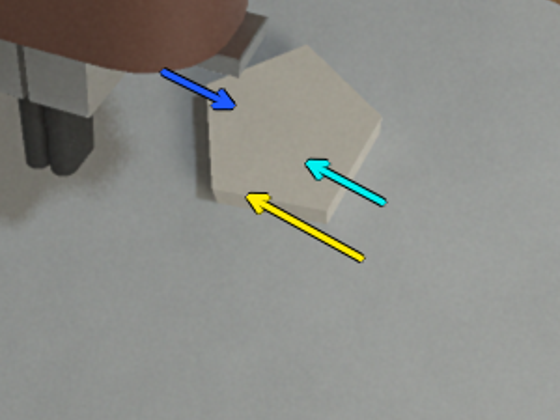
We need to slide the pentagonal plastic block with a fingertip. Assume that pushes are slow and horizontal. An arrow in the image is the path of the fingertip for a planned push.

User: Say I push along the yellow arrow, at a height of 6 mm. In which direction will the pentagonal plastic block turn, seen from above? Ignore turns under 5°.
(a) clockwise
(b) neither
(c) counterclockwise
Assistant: a
